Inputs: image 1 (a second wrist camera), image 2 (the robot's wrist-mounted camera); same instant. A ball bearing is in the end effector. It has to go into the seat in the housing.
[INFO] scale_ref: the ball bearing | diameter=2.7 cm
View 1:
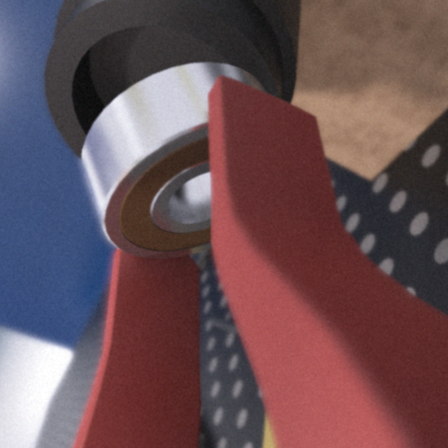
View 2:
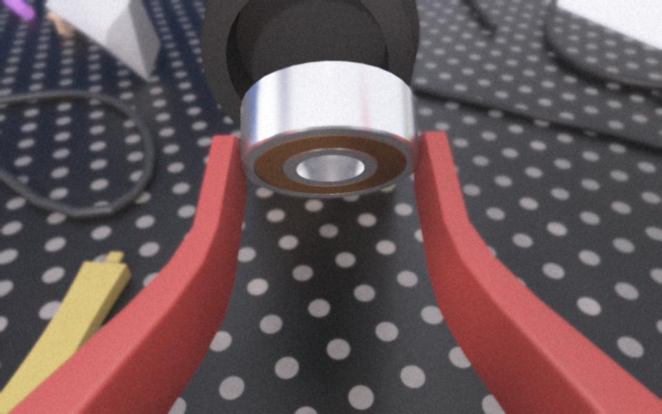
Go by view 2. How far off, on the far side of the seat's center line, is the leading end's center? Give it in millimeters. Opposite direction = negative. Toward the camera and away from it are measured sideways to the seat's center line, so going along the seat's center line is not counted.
3
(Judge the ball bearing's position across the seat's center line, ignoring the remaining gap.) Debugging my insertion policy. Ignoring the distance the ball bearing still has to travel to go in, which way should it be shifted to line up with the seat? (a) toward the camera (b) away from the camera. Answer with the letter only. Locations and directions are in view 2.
a
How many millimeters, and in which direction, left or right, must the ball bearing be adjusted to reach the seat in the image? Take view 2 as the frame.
4 mm, left
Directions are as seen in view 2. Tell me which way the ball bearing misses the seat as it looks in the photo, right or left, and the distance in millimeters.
Right, 4 millimeters
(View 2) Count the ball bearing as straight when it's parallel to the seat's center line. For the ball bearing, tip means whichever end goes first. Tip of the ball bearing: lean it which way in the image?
Right
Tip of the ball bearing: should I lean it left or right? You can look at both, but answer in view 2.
Right.
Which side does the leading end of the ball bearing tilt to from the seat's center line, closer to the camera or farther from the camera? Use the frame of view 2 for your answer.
Closer
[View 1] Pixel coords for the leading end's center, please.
(179, 145)
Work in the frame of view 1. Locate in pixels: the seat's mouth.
(160, 113)
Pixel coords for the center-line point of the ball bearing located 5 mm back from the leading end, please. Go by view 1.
(192, 172)
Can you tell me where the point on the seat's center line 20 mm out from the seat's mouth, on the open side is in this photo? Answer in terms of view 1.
(129, 204)
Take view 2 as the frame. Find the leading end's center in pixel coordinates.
(328, 113)
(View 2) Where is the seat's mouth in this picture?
(307, 66)
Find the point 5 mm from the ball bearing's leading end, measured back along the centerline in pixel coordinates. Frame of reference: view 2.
(329, 141)
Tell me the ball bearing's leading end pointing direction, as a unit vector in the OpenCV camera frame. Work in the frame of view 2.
[-0.04, -0.95, 0.31]
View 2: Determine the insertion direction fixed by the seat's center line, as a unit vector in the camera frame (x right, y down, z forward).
[0.04, -0.65, 0.76]
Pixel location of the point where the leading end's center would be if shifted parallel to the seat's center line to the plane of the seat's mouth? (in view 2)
(330, 85)
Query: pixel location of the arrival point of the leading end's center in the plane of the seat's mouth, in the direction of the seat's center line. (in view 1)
(191, 104)
